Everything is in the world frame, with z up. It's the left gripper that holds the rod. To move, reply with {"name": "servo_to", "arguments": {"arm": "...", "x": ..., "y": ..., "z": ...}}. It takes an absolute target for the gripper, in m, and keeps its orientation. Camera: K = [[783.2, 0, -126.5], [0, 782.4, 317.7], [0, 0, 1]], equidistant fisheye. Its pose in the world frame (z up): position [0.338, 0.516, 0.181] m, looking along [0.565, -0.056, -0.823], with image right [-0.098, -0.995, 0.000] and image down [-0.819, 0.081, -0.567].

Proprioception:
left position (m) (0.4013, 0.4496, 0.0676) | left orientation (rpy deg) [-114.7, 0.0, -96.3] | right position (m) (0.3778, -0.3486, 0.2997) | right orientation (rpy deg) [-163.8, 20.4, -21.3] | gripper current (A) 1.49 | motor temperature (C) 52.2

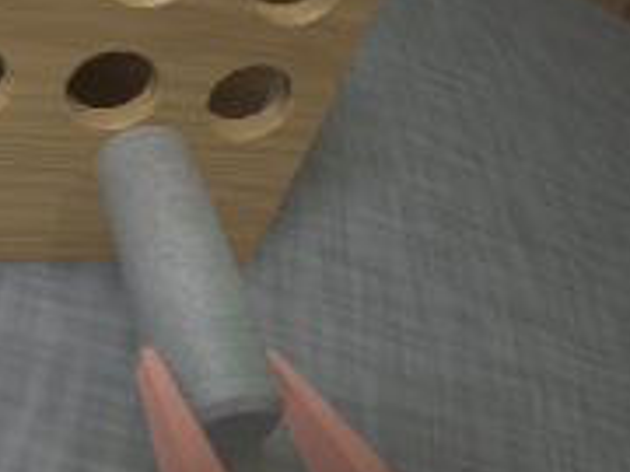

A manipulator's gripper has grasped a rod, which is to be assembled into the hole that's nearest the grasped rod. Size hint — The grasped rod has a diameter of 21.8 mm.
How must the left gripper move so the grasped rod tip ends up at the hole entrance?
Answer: {"name": "servo_to", "arguments": {"arm": "left", "x": 0.4223, "y": 0.4492, "z": 0.0685}}

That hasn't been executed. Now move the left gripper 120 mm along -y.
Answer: {"name": "servo_to", "arguments": {"arm": "left", "x": 0.4013, "y": 0.3296, "z": 0.0676}}
